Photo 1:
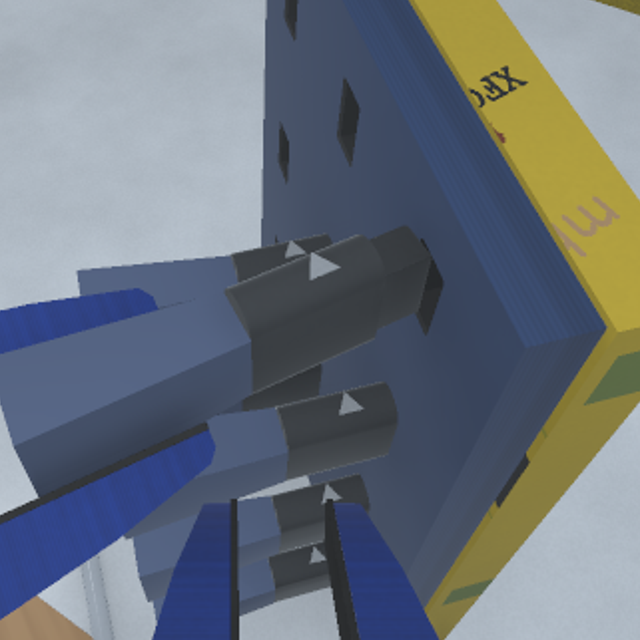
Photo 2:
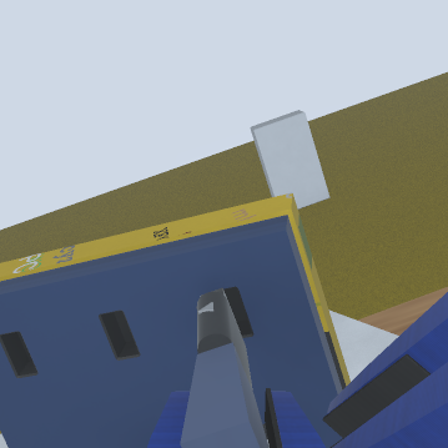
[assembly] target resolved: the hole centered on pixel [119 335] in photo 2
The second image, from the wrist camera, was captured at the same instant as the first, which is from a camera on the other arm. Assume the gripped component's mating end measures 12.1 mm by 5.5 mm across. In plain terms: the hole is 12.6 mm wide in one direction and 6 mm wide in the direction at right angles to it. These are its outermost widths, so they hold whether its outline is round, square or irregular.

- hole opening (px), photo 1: (347, 123)
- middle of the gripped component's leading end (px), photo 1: (413, 268)
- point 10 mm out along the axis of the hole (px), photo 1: (282, 135)
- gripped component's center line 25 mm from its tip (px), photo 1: (234, 345)
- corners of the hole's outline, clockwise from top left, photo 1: (344, 78), (358, 107), (350, 165), (337, 137)
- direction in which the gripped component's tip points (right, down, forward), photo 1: [0.90, -0.33, 0.27]
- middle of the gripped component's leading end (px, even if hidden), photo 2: (220, 312)
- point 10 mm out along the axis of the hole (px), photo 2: (106, 360)
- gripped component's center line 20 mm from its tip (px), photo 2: (224, 361)
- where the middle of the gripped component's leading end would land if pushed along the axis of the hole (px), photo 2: (220, 311)
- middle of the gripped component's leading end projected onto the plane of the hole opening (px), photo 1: (418, 267)
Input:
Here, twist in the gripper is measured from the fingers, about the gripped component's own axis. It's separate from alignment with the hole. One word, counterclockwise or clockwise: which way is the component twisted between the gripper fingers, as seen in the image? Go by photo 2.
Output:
counterclockwise
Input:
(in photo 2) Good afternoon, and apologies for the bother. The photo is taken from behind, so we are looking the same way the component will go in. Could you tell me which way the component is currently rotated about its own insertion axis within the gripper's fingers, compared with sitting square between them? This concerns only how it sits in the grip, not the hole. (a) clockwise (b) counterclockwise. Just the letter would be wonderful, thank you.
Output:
b
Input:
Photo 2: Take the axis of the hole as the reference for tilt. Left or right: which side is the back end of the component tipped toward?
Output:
Right
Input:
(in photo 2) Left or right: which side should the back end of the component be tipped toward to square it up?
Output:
Left
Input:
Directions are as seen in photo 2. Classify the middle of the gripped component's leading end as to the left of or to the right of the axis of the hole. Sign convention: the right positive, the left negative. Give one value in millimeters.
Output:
20.3
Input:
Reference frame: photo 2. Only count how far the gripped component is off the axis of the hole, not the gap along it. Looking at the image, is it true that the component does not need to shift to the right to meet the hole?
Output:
Yes
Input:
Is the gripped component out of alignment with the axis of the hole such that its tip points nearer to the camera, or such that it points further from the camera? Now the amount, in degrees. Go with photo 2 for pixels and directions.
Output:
7.7° further
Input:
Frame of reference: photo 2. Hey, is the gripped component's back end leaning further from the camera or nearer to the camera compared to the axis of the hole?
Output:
nearer
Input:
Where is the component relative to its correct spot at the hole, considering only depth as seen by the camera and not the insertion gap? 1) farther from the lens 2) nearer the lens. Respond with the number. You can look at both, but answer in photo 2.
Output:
2
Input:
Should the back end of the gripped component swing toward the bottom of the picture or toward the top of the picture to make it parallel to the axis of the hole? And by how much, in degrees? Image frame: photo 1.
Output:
9.1° up
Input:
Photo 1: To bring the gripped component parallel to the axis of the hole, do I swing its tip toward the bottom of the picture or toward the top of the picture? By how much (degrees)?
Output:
9.1° down
